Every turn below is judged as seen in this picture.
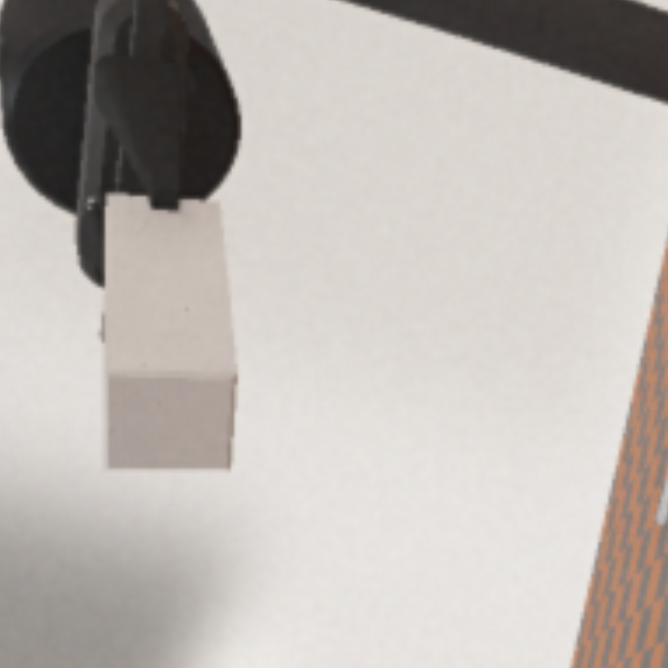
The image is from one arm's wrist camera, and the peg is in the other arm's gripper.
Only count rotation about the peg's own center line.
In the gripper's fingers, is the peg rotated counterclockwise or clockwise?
counterclockwise
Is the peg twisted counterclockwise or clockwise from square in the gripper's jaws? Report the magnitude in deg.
counterclockwise, 5°
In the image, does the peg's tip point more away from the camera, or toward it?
toward
